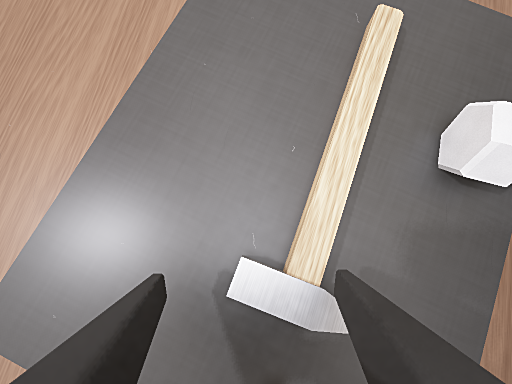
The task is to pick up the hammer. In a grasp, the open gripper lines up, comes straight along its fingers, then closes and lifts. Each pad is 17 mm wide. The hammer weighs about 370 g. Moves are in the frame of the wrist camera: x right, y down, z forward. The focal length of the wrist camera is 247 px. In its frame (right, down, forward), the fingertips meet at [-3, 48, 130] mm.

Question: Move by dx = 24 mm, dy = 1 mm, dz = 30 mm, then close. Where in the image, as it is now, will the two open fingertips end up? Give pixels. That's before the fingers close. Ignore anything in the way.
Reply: [220, 270] and [357, 267]

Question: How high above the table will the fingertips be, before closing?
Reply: 11 mm

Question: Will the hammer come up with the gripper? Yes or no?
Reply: Yes

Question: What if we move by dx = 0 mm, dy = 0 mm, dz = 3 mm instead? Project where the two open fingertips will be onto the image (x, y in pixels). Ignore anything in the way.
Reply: [167, 283] and [332, 279]

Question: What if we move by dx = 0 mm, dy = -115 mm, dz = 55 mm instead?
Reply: [192, 102] and [311, 102]

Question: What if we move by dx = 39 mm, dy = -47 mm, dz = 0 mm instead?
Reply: [241, 195] and [409, 193]

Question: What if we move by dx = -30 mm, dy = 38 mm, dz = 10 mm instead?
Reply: [118, 345] and [276, 341]
